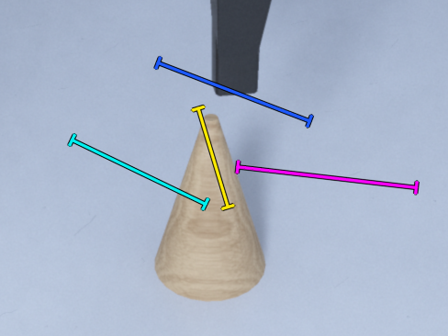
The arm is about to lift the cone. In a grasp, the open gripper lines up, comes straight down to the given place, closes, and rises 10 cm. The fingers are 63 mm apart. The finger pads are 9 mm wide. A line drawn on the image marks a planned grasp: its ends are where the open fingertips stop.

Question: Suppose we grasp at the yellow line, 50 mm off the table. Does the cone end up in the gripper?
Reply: Yes.
